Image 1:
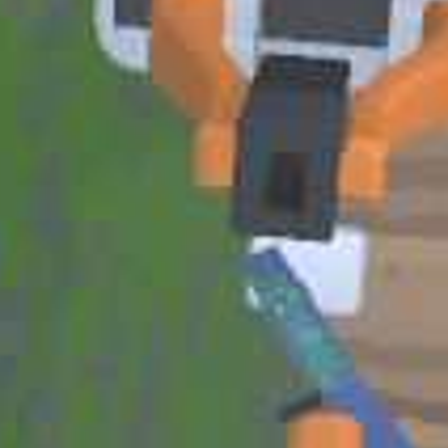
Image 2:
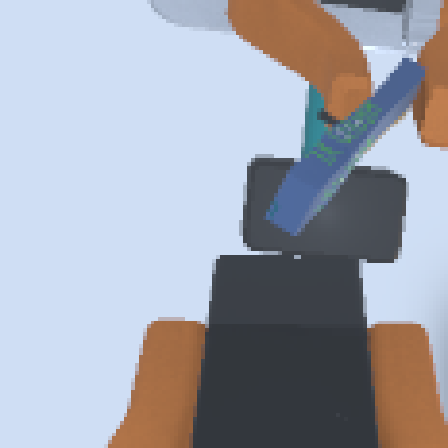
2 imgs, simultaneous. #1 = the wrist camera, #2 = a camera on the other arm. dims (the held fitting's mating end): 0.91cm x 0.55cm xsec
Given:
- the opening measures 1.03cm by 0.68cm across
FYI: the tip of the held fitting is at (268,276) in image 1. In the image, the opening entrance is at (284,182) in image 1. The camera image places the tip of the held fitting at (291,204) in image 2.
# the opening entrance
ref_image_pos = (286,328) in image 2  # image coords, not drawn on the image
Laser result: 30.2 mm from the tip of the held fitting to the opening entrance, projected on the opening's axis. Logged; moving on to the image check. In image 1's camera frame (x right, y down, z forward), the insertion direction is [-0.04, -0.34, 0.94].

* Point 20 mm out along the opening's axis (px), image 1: (273,232)
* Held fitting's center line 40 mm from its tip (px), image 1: (359,419)
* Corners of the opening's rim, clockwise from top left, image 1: (266,151), (307,155), (303,212), (263,208)
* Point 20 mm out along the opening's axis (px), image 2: (287,251)
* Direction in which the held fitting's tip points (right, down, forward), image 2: [-0.33, 0.29, -0.90]
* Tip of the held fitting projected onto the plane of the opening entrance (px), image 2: (290,313)
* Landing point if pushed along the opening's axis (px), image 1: (286,194)
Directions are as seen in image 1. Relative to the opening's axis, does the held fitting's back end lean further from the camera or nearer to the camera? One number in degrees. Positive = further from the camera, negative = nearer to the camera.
-6
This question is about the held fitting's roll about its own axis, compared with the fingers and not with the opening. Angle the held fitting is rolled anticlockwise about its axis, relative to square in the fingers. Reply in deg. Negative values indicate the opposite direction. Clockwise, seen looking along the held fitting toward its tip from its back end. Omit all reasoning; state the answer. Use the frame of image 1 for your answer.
18
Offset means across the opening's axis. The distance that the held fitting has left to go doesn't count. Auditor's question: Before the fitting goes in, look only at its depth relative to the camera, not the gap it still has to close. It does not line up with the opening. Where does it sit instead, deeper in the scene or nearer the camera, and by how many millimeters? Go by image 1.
Deeper in the scene, 2.1 mm
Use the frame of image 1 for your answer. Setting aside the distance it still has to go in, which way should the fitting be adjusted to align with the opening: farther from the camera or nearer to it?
Nearer
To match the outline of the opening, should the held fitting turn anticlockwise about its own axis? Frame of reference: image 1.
No
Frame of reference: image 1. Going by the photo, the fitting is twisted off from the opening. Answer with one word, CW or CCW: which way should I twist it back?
CW
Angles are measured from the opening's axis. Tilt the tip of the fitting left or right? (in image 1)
Right
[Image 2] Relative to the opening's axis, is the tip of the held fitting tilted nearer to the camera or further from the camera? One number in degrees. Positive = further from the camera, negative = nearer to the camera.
-3
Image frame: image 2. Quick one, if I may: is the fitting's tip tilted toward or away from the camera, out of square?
Toward
